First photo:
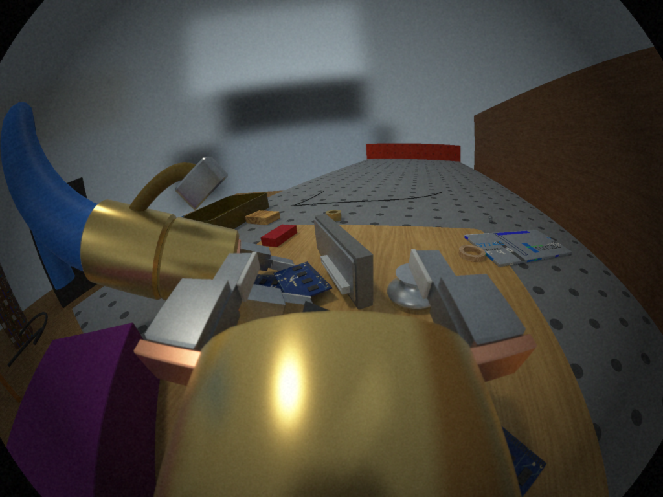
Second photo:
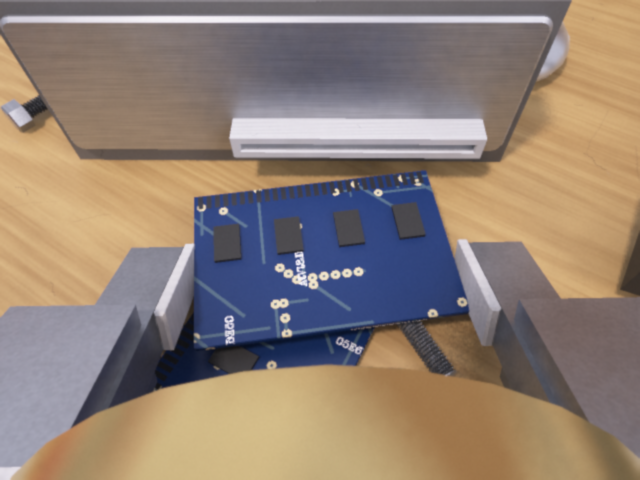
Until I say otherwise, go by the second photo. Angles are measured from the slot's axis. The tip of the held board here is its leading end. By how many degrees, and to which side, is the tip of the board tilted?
9° to the left

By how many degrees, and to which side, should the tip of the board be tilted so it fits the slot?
9° to the right

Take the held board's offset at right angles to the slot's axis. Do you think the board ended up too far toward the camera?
No

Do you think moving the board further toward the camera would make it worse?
No

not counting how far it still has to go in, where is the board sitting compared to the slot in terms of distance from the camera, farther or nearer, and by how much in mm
farther, 4 mm

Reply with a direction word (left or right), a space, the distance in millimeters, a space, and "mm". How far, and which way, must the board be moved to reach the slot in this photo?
right 11 mm

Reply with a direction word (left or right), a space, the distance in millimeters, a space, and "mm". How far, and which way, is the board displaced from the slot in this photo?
left 11 mm

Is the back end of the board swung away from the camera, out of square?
Yes

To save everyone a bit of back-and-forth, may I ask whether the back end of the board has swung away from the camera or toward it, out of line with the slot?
Away
